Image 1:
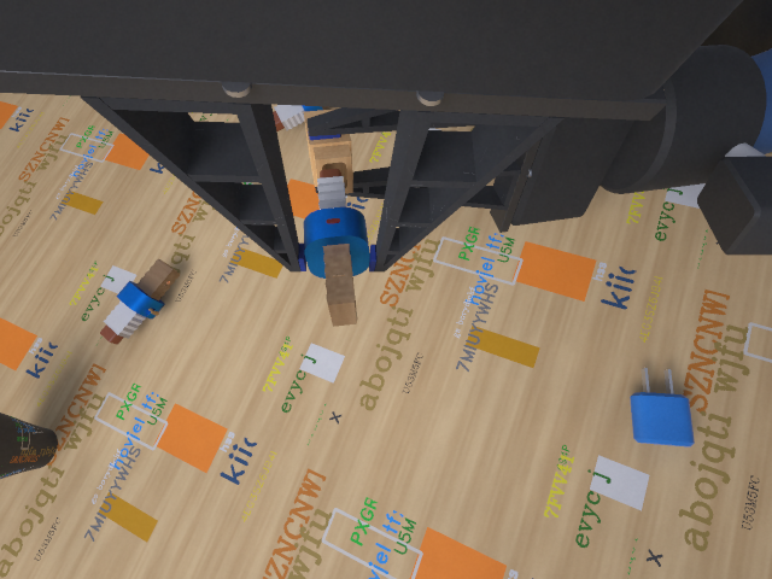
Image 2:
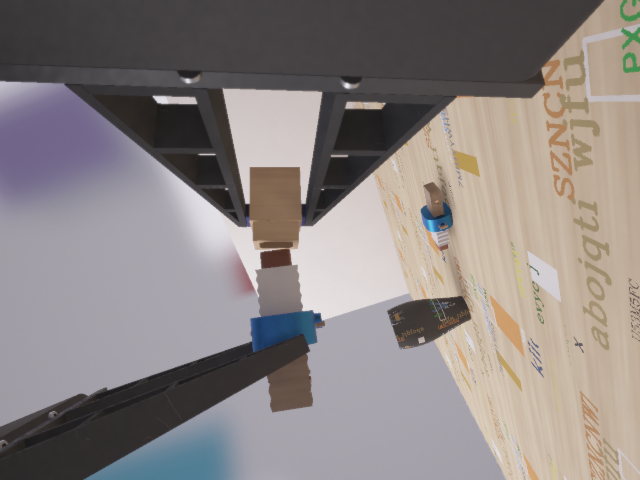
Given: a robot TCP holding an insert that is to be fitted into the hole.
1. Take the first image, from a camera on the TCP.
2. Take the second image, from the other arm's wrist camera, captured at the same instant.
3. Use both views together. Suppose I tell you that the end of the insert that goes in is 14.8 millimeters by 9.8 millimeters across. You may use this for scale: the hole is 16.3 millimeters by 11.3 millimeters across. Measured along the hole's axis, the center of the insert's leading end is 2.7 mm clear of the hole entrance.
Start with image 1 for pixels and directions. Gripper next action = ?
Tilt the insert's back end 5° right and 5° toward the camera, pivoting on its tip. Roll it 3° clockwise, as seen from its back end. Shift the insert 2.0 mm right and 0.8 mm away from the camera. Then push it straight in.

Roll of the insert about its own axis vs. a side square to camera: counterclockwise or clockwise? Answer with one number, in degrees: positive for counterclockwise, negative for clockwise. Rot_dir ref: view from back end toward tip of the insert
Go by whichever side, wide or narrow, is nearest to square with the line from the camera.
2
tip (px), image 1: [331, 180]
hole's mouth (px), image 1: [335, 177]
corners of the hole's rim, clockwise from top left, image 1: [321, 164], [346, 161], [347, 189], [324, 191]
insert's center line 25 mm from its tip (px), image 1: [335, 221]
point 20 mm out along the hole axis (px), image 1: [341, 205]
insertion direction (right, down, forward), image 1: [-0.21, -0.79, 0.58]
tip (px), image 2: [275, 251]
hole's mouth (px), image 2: [276, 245]
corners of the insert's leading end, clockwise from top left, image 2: [259, 251], [289, 248], [289, 251], [261, 254]
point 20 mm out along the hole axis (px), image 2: [276, 286]
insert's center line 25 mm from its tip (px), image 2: [281, 302]
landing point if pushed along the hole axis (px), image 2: [275, 246]
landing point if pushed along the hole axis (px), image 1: [330, 176]

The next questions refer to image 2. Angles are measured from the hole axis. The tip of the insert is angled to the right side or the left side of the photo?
It is angled to the left side.

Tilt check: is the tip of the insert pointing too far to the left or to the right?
left
